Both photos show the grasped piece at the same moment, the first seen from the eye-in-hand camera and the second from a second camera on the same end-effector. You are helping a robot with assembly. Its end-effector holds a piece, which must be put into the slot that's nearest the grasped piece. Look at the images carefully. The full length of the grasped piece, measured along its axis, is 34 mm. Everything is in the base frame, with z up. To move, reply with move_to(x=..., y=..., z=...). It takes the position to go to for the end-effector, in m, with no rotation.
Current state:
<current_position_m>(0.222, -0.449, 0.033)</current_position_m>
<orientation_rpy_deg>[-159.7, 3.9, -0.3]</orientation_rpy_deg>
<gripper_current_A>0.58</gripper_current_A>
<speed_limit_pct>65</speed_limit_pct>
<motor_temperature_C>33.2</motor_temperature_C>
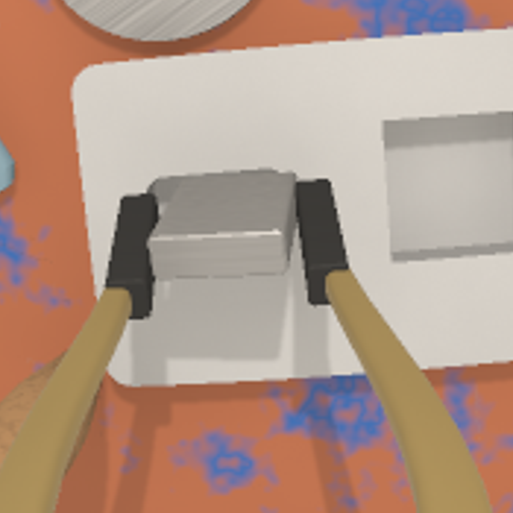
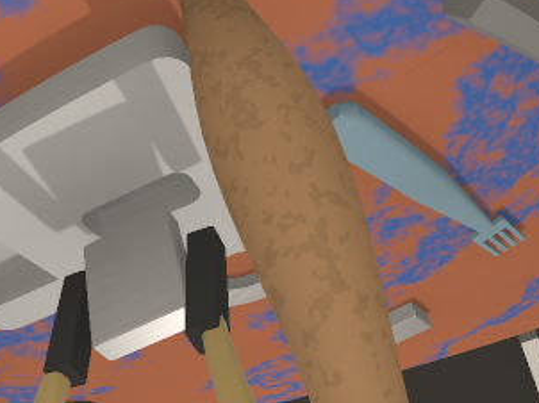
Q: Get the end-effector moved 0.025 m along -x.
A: move_to(x=0.197, y=-0.449, z=0.033)
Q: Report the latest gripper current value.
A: 0.58 A
